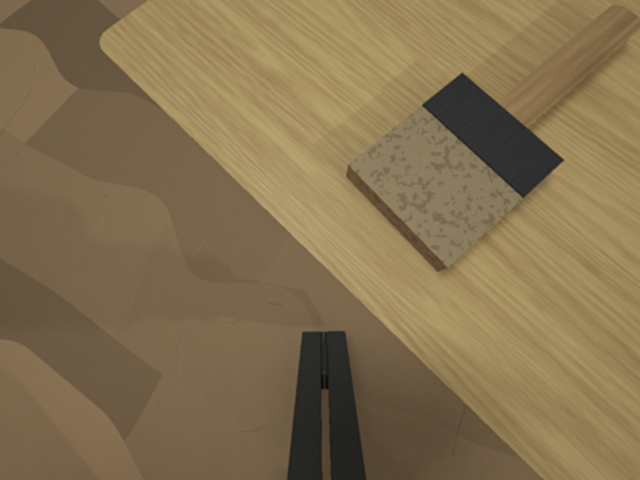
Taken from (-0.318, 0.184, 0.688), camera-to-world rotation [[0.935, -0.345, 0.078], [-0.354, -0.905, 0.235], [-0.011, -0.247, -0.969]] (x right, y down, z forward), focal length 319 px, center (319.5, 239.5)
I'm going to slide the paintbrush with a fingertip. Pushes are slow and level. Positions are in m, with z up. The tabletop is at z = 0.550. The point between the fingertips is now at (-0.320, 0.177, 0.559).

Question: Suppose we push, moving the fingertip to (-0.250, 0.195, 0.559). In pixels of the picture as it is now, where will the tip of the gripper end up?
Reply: (465, 234)

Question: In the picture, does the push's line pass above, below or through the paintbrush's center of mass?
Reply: Below it

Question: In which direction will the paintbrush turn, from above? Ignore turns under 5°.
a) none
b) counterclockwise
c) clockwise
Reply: b
